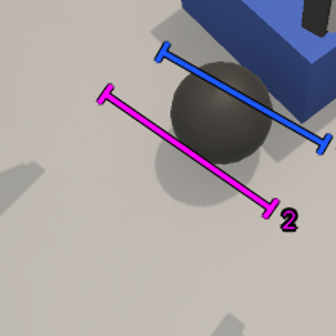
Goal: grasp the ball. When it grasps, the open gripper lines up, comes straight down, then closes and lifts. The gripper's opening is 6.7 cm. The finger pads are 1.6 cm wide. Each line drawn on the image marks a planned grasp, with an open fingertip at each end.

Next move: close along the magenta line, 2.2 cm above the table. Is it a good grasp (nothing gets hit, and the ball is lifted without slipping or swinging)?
No.
